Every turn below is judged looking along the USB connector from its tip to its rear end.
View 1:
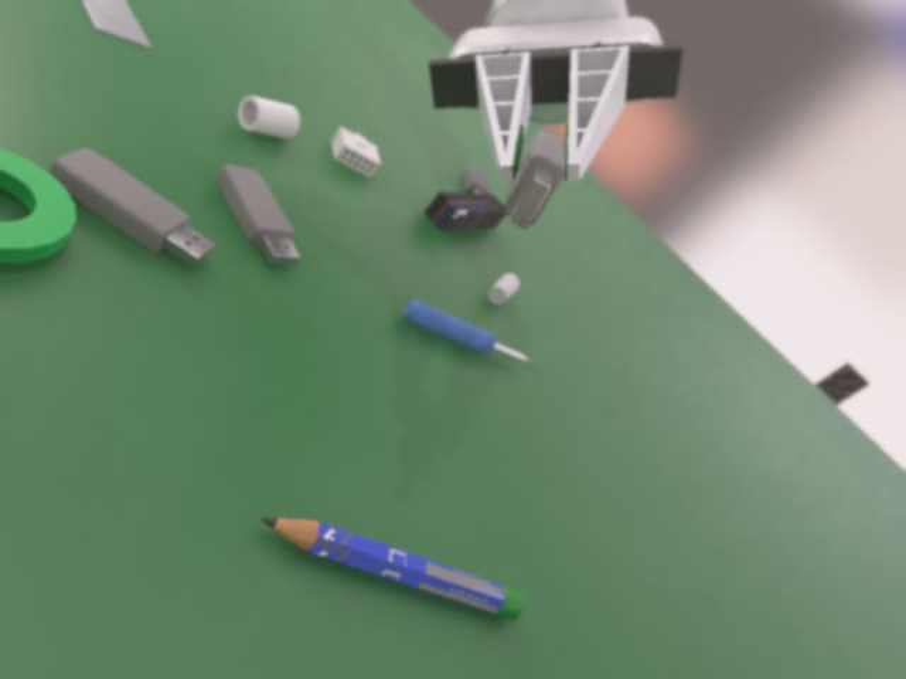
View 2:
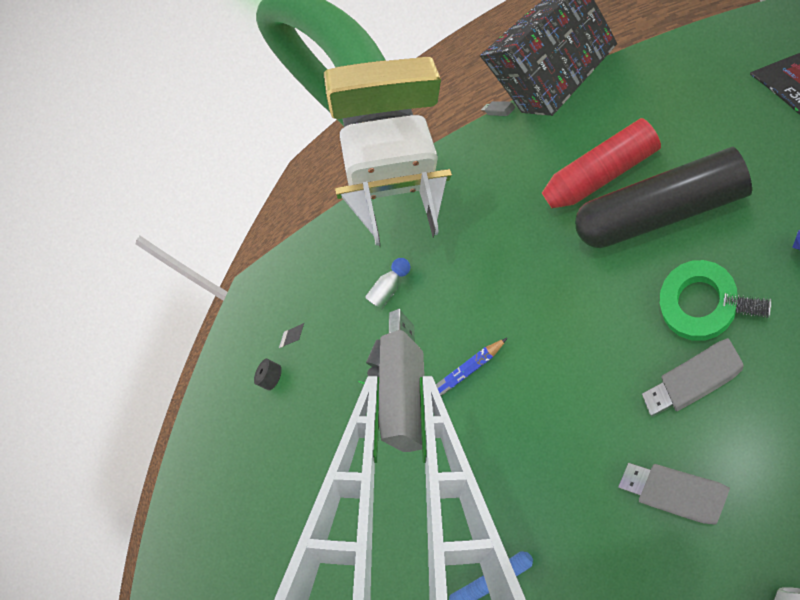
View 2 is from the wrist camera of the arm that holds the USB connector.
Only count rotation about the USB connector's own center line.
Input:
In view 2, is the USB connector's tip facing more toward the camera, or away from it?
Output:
away
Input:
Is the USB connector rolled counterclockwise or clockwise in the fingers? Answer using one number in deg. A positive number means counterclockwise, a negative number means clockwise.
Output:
-30
